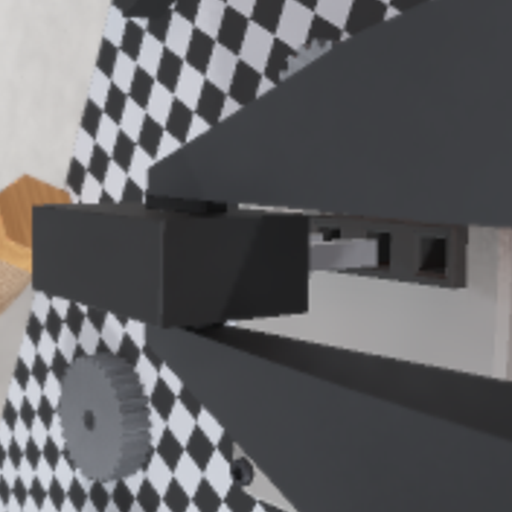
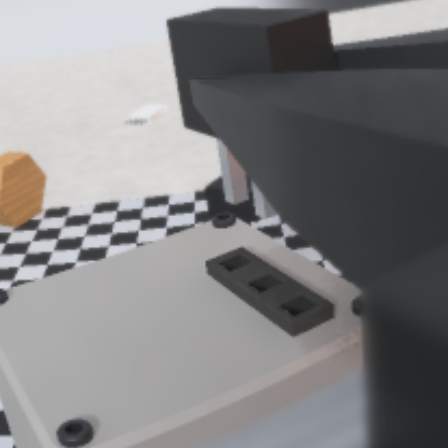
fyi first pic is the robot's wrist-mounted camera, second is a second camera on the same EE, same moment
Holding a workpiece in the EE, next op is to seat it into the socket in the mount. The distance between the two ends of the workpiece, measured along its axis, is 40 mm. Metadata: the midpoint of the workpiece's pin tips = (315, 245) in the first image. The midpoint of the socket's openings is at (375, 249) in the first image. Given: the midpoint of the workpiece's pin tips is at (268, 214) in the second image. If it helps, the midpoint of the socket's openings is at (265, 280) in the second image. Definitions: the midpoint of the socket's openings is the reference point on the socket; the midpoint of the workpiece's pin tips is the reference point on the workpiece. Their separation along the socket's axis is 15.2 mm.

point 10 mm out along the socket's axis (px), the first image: (333, 254)
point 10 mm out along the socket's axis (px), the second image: (260, 238)
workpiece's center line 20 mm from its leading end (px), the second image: (255, 118)
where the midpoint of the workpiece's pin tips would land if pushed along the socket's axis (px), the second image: (275, 278)
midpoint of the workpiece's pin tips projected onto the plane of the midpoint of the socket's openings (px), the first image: (380, 238)
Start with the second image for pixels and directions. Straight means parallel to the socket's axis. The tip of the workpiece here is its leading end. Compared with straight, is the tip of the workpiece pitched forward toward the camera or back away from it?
The tip is pitched forward toward the camera.
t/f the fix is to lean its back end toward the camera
true
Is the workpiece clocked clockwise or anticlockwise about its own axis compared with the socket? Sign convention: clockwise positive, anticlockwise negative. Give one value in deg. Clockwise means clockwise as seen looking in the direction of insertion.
-0.3
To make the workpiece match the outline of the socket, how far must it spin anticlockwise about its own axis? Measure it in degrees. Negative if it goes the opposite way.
-0.3
